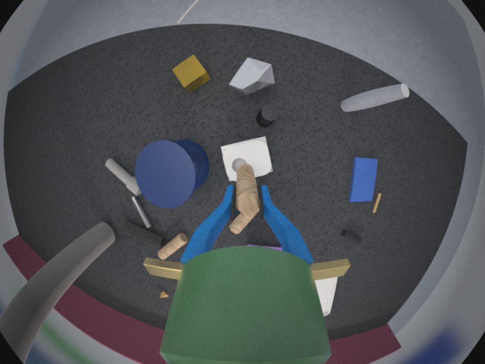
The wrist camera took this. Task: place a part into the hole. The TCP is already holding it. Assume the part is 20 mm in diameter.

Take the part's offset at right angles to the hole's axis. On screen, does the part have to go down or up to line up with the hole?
Up

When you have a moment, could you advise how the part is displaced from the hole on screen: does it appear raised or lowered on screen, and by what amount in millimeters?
Lowered, 3 mm

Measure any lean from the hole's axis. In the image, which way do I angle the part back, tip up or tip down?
Tip down

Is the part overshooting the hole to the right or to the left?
right

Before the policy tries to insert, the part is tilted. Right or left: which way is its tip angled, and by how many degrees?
Left, 2 degrees

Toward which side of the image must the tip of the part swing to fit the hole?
Right
